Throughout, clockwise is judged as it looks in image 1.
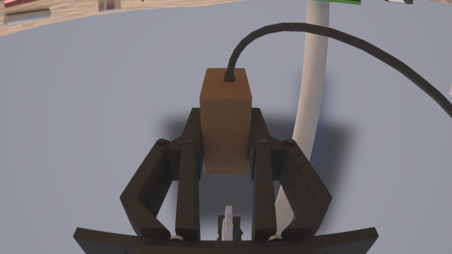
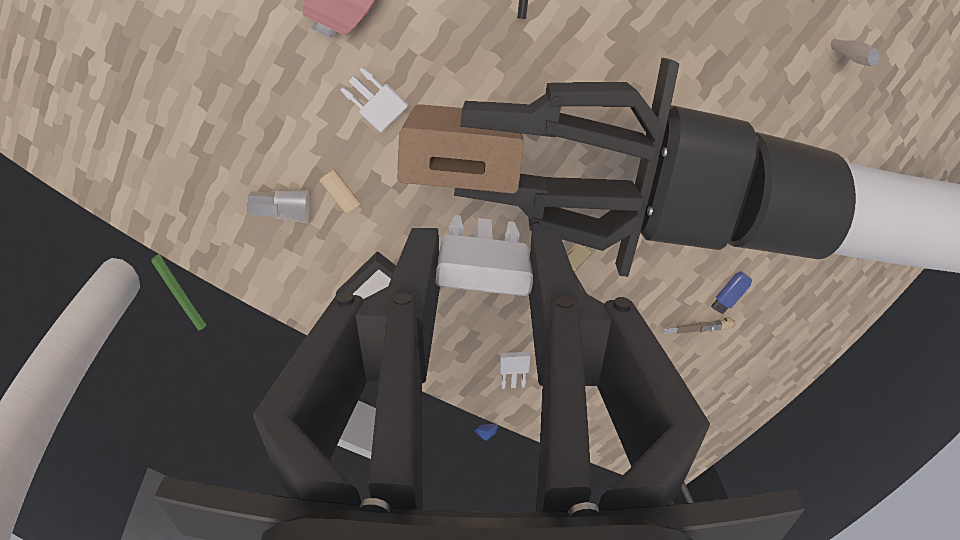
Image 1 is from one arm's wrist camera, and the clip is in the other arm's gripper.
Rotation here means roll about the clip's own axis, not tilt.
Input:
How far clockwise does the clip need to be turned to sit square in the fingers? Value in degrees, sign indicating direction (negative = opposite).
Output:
6.4
